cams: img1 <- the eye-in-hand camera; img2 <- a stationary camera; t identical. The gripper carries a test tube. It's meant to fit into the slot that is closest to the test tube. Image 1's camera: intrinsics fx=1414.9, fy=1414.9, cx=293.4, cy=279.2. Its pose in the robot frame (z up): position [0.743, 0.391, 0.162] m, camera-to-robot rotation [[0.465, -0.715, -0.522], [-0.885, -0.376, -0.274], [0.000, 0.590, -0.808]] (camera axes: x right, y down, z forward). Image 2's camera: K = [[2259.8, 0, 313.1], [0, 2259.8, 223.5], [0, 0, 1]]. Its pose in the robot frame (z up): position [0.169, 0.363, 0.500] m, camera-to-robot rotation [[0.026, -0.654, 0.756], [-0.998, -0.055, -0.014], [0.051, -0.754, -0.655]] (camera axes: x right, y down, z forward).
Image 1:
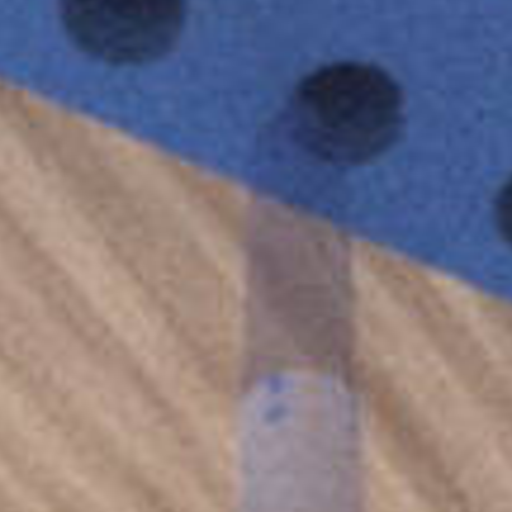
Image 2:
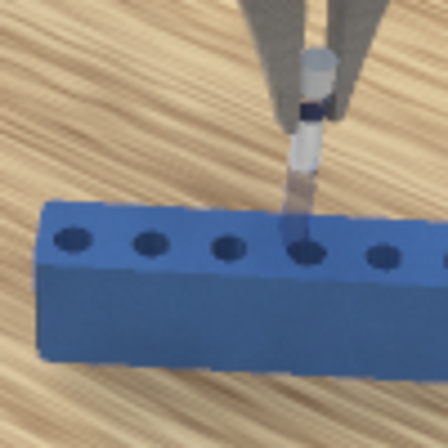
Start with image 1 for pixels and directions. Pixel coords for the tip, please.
(297, 106)
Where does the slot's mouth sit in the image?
(346, 114)
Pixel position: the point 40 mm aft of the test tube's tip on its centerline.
(300, 415)
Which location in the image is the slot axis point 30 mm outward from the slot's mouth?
(357, 300)
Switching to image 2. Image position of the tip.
(291, 253)
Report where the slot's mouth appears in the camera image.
(306, 252)
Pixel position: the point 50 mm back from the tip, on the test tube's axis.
(307, 136)
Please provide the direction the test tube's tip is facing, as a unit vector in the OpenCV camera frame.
[-0.10, 0.68, 0.72]
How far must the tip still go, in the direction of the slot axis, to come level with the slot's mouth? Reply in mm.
0.5 mm
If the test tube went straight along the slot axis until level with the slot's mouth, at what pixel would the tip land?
(290, 254)
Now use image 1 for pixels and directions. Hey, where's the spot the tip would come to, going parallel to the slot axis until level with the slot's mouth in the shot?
(297, 104)
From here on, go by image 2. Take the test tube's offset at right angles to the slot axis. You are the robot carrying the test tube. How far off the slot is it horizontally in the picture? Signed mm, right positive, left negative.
-4.8 mm
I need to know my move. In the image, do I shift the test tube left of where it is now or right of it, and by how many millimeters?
Right of it, 4.8 mm
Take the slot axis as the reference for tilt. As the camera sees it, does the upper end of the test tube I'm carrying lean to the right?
Yes
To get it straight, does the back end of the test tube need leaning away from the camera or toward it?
Away from the camera
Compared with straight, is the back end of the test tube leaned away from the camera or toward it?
Toward the camera
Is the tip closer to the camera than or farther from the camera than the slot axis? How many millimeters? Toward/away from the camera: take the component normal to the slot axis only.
Closer, 1.2 mm
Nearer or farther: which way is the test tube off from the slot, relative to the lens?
Nearer
